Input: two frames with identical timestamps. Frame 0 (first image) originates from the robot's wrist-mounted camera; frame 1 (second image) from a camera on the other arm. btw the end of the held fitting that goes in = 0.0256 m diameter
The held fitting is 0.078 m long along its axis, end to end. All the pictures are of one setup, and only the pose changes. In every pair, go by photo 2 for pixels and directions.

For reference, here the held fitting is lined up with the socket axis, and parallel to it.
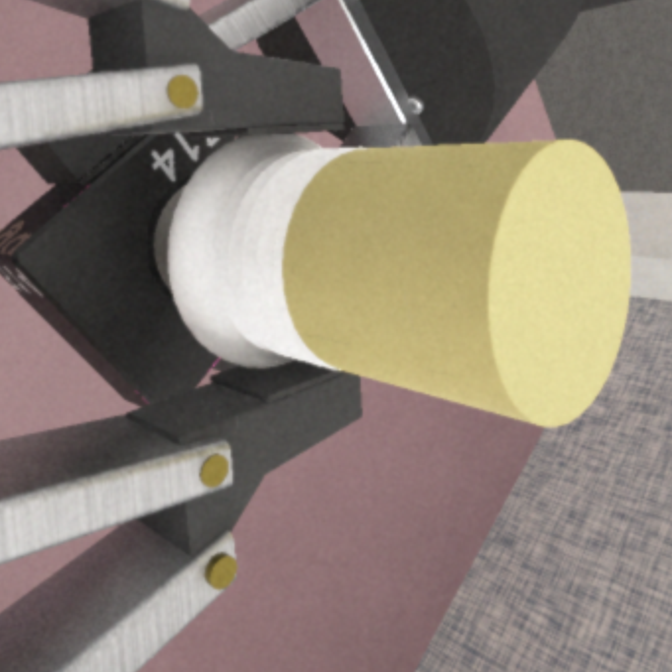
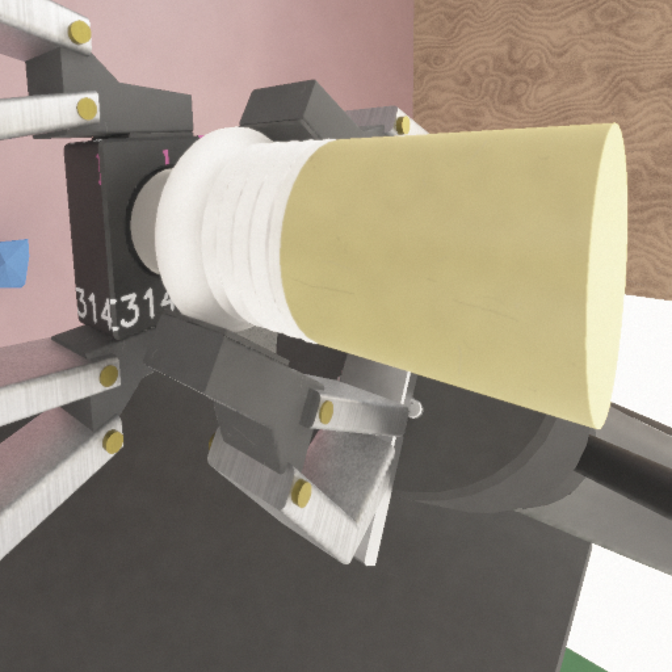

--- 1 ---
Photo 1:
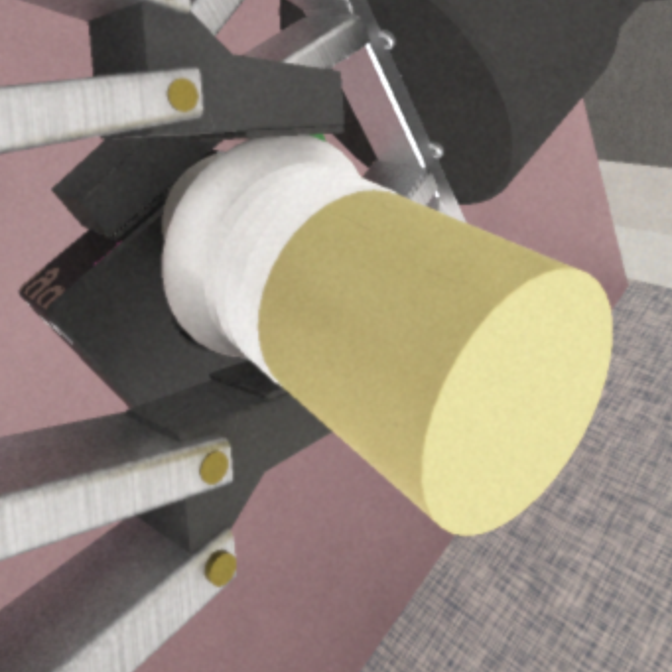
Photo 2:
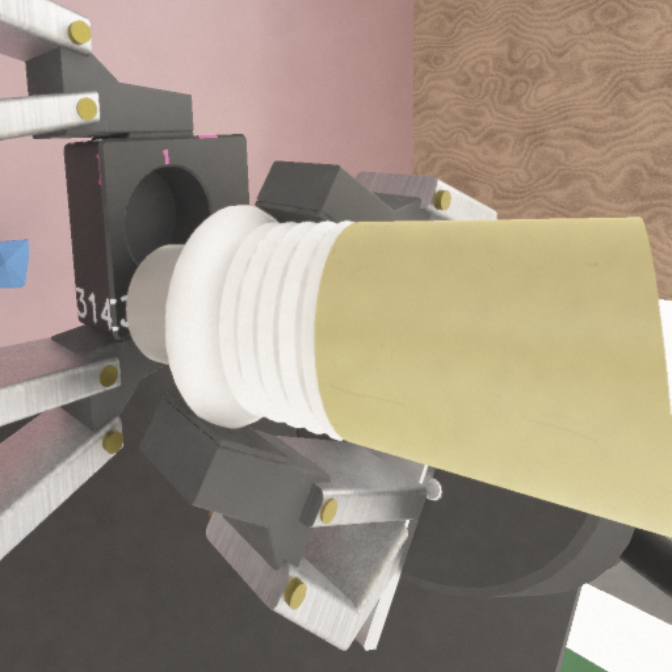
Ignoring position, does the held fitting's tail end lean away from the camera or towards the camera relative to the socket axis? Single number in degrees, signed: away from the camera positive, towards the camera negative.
5

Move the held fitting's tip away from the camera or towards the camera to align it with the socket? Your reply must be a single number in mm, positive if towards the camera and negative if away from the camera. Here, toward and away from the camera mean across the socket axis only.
-0.3
